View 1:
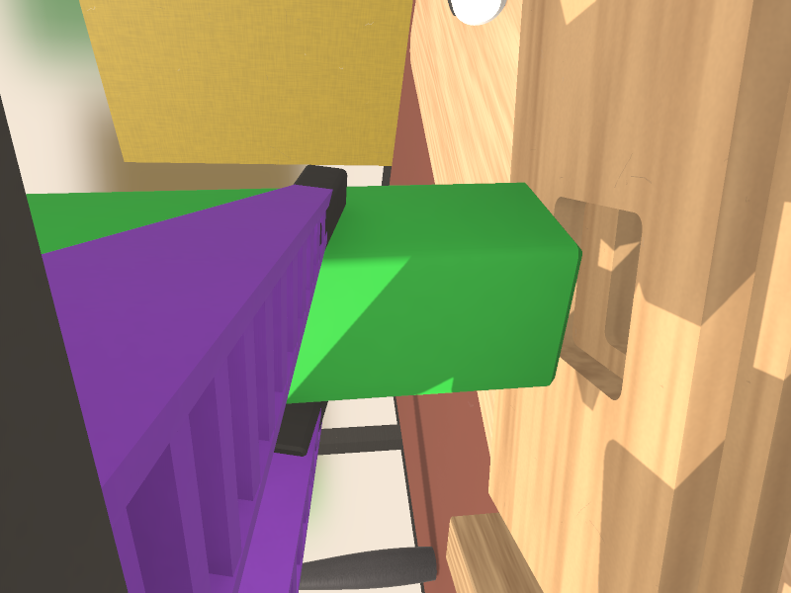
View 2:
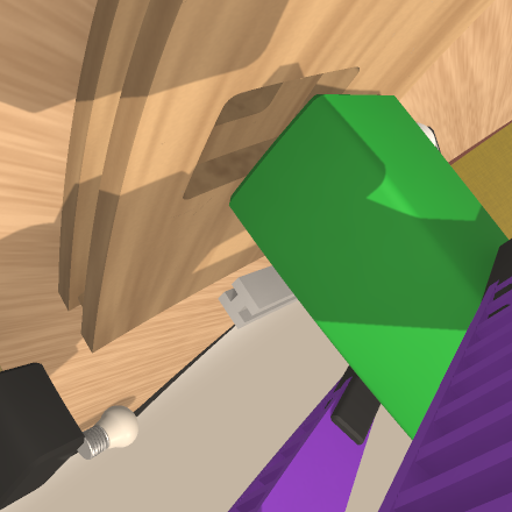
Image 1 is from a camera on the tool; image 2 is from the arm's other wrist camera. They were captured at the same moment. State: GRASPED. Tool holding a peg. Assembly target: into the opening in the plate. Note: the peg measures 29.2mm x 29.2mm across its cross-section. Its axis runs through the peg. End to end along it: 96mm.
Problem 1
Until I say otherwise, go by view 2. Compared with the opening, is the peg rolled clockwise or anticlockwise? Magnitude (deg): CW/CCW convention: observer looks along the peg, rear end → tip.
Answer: clockwise, 17.5°
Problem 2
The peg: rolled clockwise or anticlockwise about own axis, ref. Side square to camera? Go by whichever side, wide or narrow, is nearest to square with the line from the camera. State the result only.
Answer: anticlockwise
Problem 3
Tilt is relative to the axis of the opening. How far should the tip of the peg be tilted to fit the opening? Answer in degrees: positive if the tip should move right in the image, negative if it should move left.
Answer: +2.9°
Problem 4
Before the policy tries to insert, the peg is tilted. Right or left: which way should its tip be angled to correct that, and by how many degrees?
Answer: Right, 2.9 degrees
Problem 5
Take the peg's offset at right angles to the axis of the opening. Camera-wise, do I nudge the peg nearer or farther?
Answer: nearer
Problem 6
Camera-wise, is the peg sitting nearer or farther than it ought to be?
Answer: farther
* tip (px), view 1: [541, 280]
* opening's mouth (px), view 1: [584, 290]
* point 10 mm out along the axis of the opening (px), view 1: [531, 291]
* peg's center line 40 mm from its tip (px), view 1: [330, 290]
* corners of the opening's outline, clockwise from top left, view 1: [555, 195], [644, 214], [619, 405], [542, 342]
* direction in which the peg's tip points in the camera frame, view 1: [0.99, -0.05, 0.12]
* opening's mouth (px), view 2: [268, 132]
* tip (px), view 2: [310, 142]
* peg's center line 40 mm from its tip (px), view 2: [436, 304]
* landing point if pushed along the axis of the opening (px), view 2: [297, 123]
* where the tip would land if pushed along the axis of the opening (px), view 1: [565, 280]
